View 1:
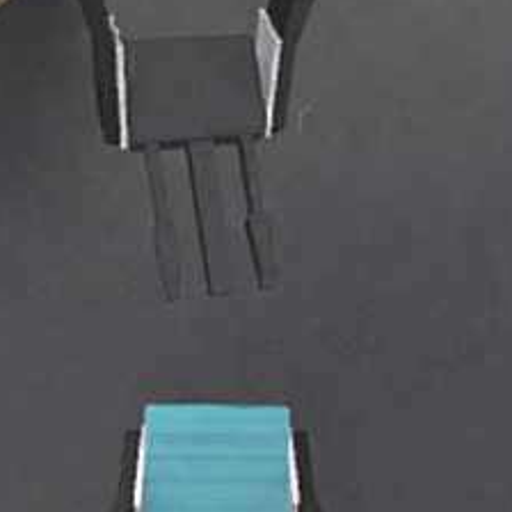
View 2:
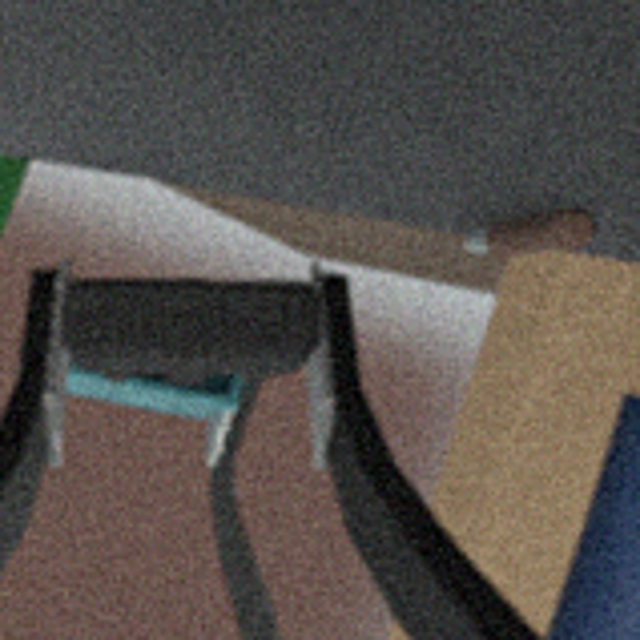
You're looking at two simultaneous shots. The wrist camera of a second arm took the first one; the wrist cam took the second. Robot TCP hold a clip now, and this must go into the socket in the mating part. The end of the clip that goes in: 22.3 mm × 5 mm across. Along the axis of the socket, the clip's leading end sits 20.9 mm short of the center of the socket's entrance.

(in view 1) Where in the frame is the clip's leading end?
[221, 293]
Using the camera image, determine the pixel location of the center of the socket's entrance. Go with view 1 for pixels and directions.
[217, 405]
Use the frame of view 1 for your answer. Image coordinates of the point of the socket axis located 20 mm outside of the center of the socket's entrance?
[218, 299]
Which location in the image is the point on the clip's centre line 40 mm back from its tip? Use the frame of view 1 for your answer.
[189, 82]
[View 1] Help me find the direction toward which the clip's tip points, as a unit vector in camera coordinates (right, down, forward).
[0.15, 0.99, -0.02]
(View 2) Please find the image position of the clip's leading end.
[184, 366]
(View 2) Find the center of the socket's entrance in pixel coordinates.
[159, 361]
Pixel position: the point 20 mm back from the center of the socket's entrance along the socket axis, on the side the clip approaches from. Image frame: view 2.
[183, 348]
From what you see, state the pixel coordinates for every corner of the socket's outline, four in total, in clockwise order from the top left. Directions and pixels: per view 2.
[86, 325], [239, 356], [232, 398], [77, 367]
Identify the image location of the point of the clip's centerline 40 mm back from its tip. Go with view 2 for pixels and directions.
[189, 326]
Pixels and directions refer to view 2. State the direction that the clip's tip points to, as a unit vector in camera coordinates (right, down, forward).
[-0.04, 0.25, 0.97]
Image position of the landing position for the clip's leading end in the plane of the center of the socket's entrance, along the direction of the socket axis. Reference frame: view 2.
[159, 378]
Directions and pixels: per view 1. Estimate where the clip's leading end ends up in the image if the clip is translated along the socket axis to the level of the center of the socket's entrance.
[220, 405]
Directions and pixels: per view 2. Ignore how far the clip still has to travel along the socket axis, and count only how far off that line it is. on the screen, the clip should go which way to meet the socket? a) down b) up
b
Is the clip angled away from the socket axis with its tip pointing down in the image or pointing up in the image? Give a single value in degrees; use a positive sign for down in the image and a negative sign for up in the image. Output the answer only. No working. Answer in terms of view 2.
1
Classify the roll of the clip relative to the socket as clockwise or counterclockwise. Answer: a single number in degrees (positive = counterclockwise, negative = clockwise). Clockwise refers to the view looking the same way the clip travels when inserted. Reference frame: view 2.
9
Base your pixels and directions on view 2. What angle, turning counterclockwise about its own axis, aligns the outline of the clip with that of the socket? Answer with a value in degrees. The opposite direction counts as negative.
-9
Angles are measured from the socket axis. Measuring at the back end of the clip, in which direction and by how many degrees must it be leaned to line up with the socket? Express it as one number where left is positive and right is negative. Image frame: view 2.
-9°
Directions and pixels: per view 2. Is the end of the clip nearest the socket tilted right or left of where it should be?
right
